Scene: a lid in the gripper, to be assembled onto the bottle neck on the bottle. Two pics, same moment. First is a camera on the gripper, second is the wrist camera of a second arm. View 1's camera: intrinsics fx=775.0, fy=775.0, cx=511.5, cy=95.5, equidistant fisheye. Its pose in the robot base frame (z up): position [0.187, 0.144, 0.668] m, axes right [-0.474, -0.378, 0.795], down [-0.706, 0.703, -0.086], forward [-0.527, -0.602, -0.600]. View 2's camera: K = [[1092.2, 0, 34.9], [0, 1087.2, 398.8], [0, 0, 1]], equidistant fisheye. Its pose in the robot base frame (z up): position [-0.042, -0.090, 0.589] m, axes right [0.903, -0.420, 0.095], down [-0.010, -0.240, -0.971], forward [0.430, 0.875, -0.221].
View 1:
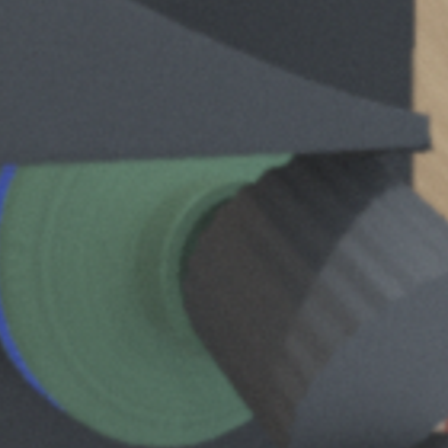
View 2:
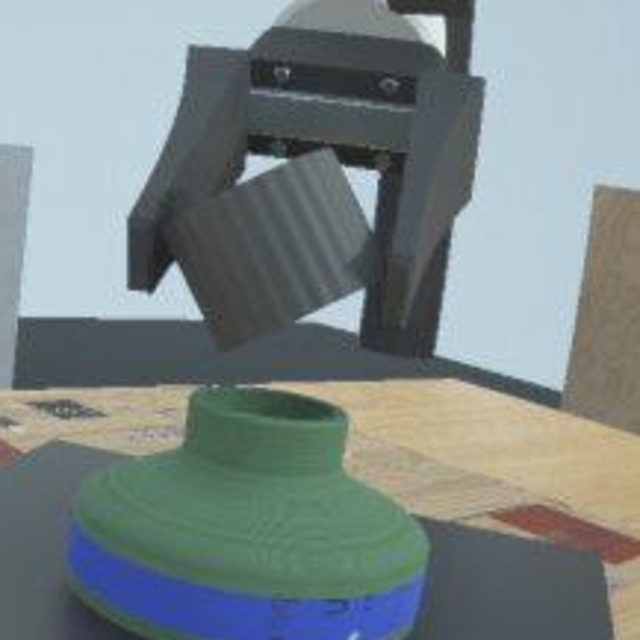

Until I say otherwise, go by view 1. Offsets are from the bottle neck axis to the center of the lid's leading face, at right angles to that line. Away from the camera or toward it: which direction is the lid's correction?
Away from the camera.
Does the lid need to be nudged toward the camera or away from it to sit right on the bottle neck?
Away from it
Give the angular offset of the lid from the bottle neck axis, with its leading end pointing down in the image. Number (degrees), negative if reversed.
-33
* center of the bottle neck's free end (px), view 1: (247, 273)
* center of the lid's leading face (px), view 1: (297, 257)
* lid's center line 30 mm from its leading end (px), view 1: (406, 375)
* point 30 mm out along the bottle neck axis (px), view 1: (346, 288)
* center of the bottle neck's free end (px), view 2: (270, 403)
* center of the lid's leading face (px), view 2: (306, 313)
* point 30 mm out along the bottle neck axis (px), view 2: (287, 273)
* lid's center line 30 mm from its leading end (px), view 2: (248, 195)
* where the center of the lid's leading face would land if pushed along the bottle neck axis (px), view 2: (293, 404)
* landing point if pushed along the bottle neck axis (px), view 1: (231, 249)
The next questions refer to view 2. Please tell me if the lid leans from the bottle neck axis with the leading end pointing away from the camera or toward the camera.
toward
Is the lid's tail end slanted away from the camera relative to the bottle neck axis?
yes
